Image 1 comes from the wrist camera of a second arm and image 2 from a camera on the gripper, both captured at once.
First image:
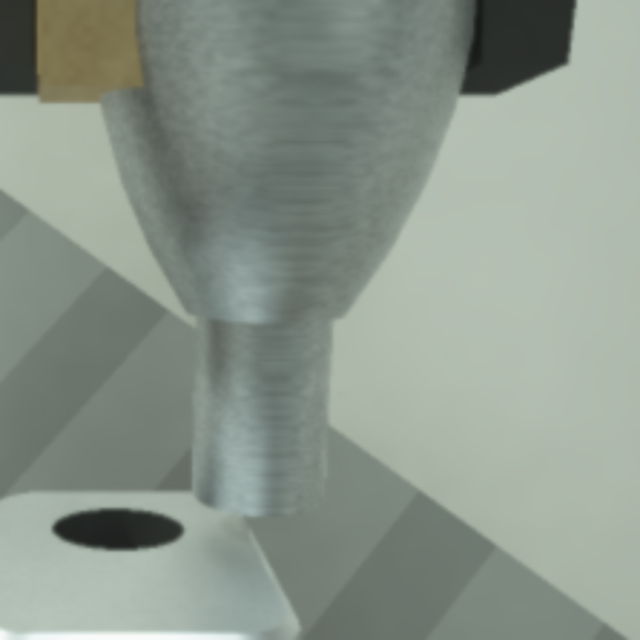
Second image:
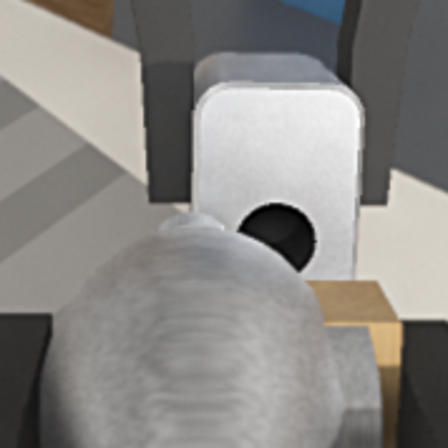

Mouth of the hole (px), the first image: [118, 528]
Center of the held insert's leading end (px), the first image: [256, 497]
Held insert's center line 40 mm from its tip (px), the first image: [274, 83]
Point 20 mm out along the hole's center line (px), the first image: [120, 332]
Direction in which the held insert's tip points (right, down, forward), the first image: [0.00, 0.97, 0.22]
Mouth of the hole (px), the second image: [275, 241]
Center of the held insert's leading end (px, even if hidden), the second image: [191, 249]
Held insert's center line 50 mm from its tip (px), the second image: [195, 402]
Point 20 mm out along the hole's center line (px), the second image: [289, 286]
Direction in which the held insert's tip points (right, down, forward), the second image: [-0.02, -0.18, 0.98]
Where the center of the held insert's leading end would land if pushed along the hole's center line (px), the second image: [190, 243]
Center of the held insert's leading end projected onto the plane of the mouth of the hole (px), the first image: [255, 526]
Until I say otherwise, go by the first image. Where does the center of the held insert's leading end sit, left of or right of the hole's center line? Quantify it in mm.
Right, 13.9 mm
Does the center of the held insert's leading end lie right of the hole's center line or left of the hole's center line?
Right
